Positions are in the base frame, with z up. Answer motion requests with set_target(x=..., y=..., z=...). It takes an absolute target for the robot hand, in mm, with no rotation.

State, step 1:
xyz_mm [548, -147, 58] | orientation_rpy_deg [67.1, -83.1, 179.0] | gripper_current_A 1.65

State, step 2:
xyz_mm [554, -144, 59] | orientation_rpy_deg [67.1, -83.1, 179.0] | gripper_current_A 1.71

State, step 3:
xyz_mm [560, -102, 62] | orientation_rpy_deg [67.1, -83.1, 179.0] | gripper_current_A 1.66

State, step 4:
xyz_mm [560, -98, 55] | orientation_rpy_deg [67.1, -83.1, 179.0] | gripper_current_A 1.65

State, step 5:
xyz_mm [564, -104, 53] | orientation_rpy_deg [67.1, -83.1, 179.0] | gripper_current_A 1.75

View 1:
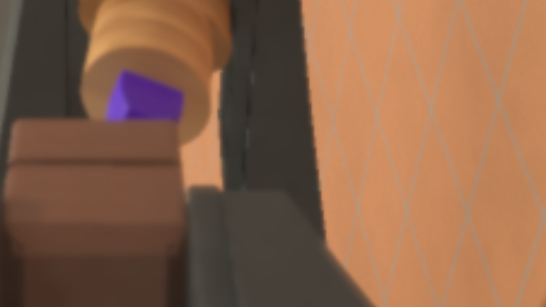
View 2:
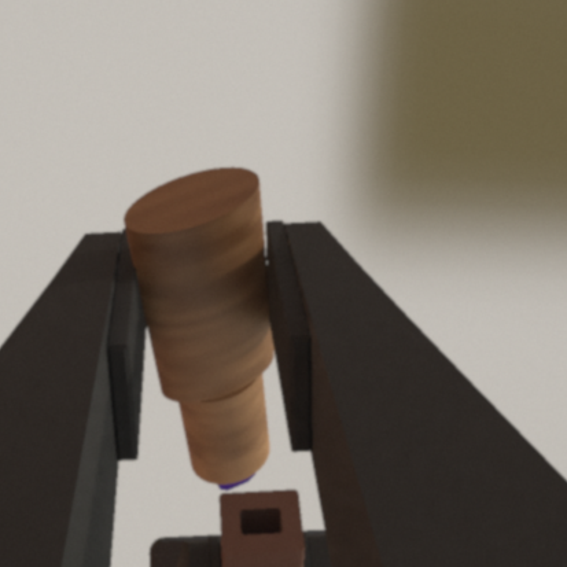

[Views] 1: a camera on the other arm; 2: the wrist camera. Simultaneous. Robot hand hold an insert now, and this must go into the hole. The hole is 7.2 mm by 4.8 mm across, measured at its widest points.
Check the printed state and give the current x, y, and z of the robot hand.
[564, -104, 53]
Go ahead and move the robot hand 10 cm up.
set_target(x=564, y=-104, z=153)
